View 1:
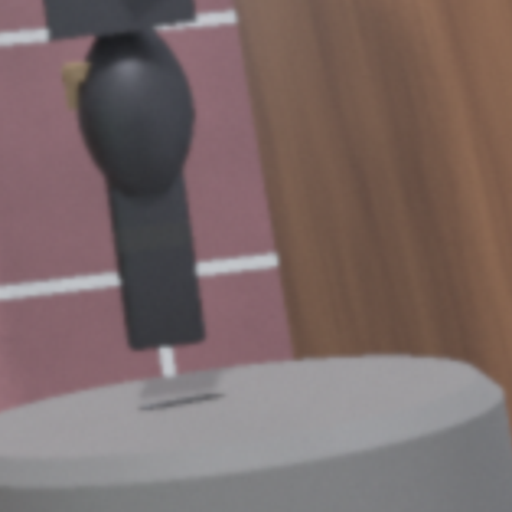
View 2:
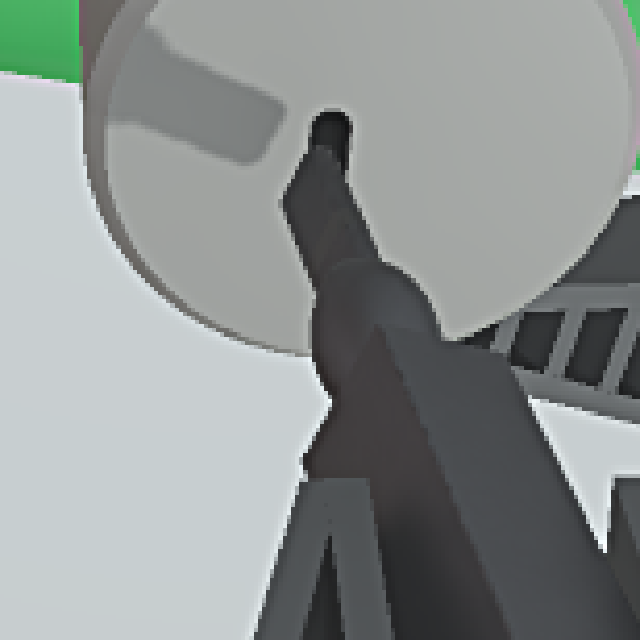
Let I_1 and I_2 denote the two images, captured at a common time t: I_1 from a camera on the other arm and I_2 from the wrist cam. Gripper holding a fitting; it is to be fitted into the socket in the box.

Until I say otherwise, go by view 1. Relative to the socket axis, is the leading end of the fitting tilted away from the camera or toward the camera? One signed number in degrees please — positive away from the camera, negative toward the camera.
8
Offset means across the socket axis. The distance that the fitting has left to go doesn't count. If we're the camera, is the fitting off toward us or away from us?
away from us
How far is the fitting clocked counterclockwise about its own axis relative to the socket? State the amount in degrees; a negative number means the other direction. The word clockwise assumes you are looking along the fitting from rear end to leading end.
-20
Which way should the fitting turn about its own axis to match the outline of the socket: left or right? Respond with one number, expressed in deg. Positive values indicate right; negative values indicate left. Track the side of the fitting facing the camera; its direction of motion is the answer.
20
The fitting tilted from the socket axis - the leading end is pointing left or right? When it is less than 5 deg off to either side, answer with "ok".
ok
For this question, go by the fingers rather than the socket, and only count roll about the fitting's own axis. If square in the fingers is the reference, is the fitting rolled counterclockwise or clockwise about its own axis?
clockwise
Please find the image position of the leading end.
(167, 343)
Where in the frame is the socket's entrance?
(182, 401)
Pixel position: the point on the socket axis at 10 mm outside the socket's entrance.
(164, 278)
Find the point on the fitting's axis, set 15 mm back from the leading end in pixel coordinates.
(143, 166)
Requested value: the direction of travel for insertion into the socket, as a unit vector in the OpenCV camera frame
[0.14, 0.98, -0.14]
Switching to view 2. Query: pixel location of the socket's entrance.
(328, 150)
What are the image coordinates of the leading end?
(307, 179)
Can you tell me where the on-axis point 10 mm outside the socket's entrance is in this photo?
(344, 222)
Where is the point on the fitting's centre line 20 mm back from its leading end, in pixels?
(376, 344)
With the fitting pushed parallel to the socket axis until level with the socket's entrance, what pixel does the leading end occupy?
(301, 148)
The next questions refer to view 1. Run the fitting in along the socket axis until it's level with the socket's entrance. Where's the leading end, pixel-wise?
(175, 398)
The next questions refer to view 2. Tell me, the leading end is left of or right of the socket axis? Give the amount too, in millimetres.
2 mm left
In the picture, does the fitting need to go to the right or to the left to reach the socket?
It needs to go to the right.
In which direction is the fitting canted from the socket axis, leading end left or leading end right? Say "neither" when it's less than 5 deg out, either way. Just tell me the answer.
left
